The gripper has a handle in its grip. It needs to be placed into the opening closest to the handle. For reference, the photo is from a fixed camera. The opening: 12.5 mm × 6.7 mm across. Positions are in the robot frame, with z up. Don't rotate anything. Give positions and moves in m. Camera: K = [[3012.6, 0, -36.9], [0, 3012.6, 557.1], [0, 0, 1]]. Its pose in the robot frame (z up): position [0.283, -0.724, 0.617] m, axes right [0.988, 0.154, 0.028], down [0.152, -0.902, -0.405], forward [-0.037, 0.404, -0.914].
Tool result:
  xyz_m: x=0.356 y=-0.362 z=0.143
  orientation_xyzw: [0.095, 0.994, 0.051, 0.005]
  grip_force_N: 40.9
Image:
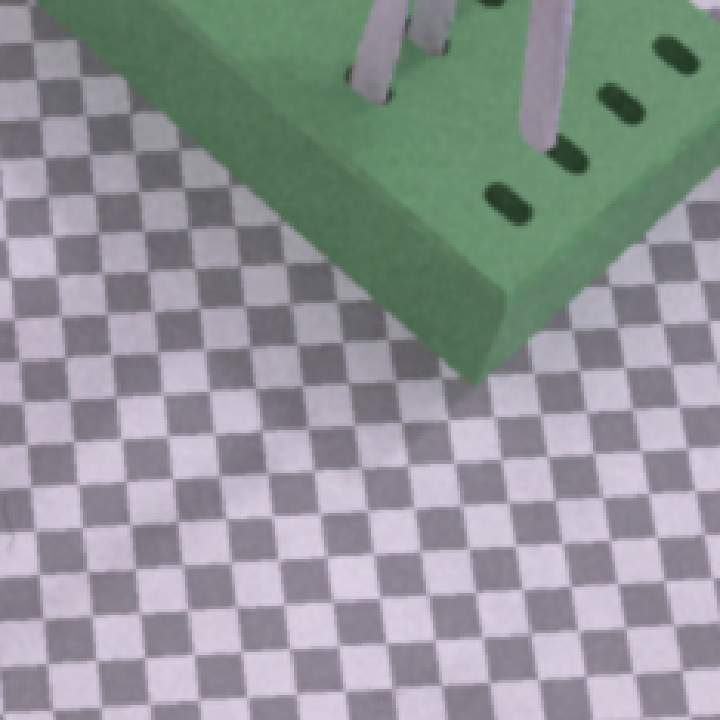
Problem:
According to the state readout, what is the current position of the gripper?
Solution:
x=0.356 y=-0.362 z=0.143
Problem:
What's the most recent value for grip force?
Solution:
40.9 N
